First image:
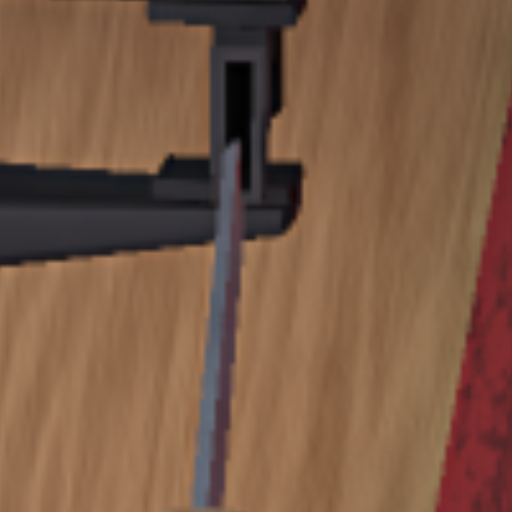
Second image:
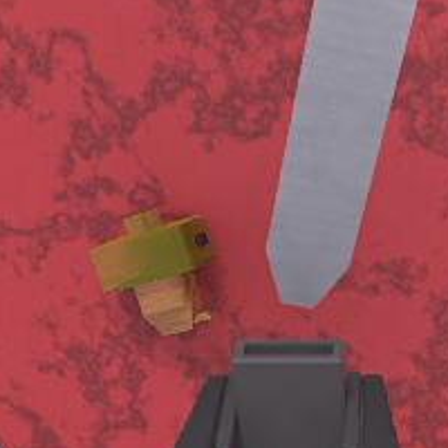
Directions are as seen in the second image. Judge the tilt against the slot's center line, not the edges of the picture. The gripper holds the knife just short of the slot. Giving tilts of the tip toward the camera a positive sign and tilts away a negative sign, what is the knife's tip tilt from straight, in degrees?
-2°

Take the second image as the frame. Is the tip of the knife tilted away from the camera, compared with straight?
Yes

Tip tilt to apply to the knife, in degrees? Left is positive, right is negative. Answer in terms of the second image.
-14°

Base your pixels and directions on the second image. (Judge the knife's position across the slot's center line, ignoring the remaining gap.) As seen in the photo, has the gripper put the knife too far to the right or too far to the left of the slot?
It has put it too far to the right.

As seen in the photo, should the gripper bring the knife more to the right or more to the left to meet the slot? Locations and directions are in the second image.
It should bring it more to the left.

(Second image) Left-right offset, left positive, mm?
-2 mm
